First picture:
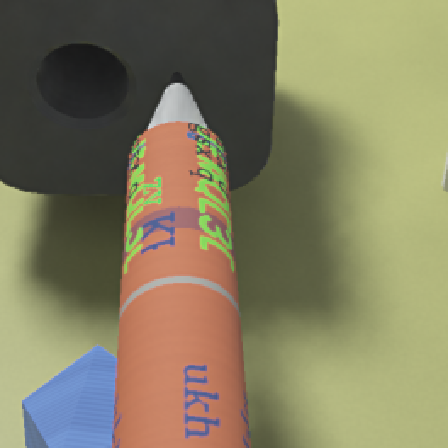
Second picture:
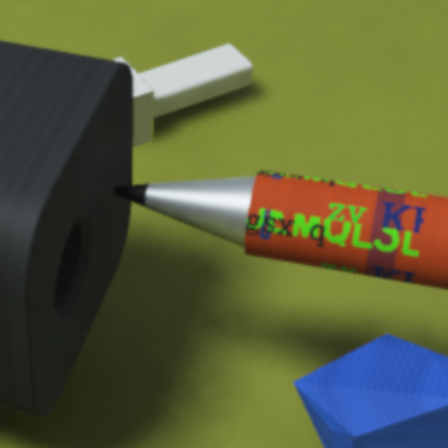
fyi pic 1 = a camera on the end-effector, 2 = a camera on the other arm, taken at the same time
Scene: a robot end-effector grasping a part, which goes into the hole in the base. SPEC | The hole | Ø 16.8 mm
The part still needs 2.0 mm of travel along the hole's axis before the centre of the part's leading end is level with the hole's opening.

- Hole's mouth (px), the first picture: (82, 86)
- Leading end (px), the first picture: (176, 75)
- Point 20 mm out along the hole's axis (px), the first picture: (68, 158)
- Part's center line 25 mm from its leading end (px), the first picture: (178, 161)
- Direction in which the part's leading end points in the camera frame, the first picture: [-0.06, -0.49, 0.87]
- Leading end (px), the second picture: (115, 190)
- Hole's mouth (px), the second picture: (73, 266)
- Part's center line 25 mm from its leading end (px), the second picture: (252, 212)
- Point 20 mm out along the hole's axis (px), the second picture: (184, 294)
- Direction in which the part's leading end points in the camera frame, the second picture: [-0.91, -0.15, 0.39]
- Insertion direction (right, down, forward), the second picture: [-0.90, -0.21, 0.38]
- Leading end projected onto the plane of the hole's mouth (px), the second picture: (104, 188)
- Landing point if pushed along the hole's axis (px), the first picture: (177, 69)

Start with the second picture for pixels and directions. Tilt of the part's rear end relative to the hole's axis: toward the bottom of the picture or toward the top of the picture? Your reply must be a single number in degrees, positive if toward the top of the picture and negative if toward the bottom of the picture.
+3

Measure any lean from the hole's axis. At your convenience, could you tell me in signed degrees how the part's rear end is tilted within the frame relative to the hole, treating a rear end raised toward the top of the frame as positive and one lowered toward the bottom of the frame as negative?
+3°

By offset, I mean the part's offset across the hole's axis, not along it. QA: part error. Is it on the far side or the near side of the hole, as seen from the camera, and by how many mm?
Far side, 9.1 mm

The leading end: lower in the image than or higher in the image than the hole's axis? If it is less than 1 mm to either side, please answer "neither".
Higher

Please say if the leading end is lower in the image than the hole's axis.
No

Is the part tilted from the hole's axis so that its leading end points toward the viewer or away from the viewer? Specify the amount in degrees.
1 degree away

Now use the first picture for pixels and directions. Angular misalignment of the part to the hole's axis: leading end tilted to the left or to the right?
Left
